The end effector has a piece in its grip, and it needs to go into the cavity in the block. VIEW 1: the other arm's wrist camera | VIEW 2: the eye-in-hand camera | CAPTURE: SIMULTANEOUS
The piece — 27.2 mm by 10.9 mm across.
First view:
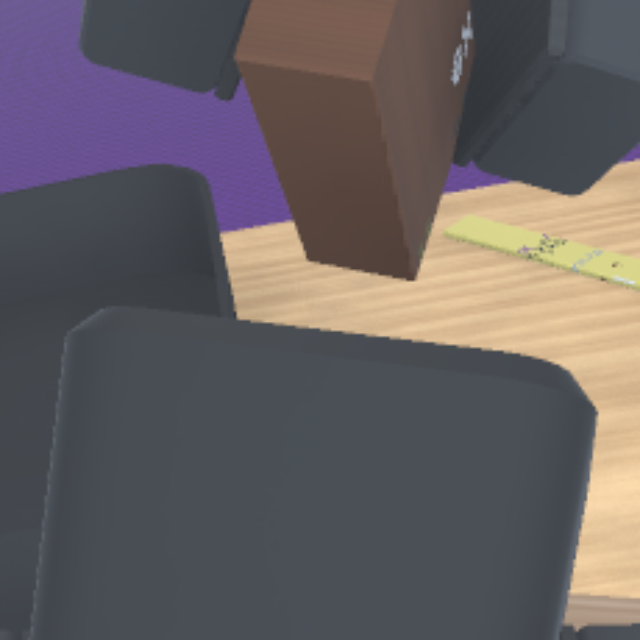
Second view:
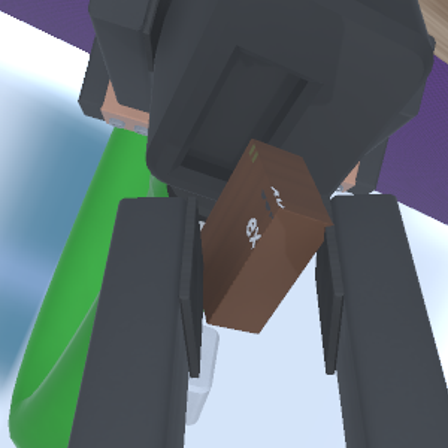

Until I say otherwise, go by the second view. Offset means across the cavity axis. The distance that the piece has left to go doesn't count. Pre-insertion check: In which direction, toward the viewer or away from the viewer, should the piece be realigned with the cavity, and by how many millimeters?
Toward the viewer, 4.7 mm
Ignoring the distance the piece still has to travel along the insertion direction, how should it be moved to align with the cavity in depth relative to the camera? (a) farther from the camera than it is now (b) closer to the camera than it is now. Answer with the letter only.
b
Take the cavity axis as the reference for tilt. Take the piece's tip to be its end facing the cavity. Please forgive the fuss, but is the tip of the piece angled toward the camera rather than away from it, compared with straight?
No
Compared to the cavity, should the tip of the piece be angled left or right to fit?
Right.
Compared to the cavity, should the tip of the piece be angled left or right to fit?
Right.
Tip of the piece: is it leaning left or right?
Left.
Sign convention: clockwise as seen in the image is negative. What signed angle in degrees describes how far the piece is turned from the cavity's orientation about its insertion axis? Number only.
-3
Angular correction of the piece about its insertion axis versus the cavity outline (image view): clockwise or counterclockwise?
counterclockwise
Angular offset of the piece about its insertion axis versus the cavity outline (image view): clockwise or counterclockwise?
clockwise
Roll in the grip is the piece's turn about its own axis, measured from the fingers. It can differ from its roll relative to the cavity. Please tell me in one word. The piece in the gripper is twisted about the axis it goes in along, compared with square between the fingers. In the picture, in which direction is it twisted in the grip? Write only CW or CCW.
CW
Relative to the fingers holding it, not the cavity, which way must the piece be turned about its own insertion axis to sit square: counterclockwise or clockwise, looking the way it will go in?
Counterclockwise
